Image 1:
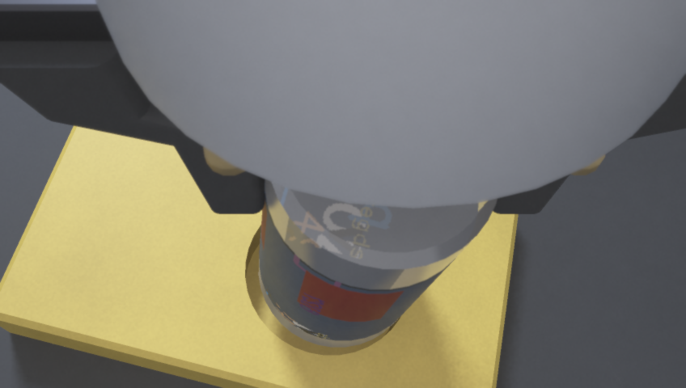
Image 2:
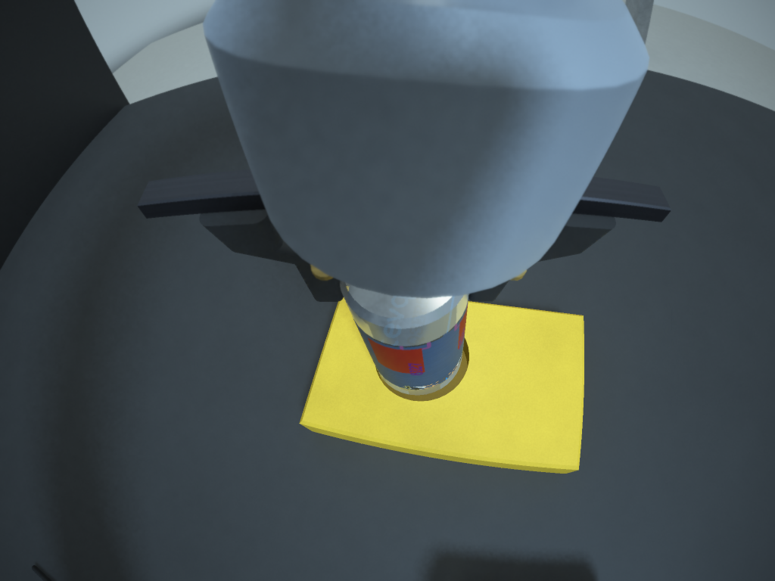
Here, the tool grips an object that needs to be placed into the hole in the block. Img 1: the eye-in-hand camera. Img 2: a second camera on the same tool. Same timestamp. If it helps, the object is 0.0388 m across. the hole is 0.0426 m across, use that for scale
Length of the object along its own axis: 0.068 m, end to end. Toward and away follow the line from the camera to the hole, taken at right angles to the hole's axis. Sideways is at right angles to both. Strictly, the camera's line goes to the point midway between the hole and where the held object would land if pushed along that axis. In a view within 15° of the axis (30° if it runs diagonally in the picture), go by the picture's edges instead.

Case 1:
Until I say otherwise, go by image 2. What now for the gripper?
Move the object 1 mm right. Then push it straight in.
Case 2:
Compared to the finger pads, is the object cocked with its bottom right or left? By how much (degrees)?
right, 8°
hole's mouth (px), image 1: (329, 270)
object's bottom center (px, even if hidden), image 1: (335, 271)
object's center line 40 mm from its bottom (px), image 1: (360, 213)
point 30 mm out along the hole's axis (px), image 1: (346, 229)
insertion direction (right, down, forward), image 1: [-0.14, 0.39, 0.91]
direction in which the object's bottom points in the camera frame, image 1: [-0.14, 0.39, 0.91]
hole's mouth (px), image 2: (421, 355)
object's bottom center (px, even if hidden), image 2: (418, 354)
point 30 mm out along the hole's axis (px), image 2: (417, 325)
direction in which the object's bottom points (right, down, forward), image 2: [0.14, 0.53, 0.84]
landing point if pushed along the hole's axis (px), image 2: (418, 354)
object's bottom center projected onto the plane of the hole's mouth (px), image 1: (335, 271)
